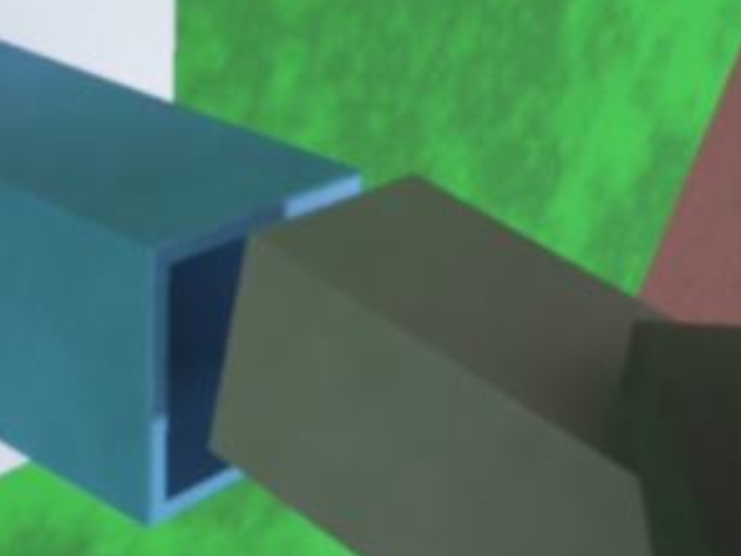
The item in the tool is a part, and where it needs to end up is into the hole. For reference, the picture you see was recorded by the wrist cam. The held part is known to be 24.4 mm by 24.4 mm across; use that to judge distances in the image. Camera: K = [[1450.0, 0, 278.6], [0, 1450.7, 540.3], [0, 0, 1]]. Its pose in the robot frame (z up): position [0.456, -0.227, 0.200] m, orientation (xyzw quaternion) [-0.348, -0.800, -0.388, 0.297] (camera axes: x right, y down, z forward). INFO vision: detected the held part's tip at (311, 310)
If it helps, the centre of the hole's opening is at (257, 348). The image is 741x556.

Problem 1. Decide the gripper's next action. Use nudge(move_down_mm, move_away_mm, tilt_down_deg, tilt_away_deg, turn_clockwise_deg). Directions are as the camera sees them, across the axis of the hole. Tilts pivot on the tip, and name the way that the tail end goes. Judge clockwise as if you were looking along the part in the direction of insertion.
nudge(5.8, 4.1, -8, -4, 0)
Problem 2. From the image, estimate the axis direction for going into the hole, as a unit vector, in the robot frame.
[0.00, 0.00, -1.00]
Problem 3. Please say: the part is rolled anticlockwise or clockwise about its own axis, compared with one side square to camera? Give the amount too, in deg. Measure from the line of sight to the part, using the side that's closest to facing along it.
35.8° anticlockwise
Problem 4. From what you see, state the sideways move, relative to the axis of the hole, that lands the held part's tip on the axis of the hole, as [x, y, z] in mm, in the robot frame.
[3.8, 6.1, 0.0]
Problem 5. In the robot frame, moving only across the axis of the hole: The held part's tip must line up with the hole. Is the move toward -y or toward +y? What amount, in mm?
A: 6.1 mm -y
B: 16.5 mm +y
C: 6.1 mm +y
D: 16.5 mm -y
C
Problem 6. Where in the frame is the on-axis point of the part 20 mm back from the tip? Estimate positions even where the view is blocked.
(467, 410)
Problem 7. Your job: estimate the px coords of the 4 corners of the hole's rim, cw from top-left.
(168, 264), (348, 195), (329, 416), (164, 503)
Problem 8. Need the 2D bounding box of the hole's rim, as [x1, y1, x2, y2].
[164, 195, 348, 503]
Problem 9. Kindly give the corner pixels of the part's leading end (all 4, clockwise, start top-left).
(248, 232), (414, 172), (362, 372), (208, 448)
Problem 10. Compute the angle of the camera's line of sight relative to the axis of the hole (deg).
54.4
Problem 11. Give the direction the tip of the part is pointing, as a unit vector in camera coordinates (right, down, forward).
[-0.72, -0.54, 0.43]
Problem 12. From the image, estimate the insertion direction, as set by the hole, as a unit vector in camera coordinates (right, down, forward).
[-0.75, -0.41, 0.52]
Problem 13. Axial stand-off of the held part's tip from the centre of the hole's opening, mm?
7.2 mm
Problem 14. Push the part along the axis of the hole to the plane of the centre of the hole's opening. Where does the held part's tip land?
(258, 287)
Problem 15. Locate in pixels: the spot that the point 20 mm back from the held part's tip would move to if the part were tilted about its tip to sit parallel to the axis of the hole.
(475, 381)
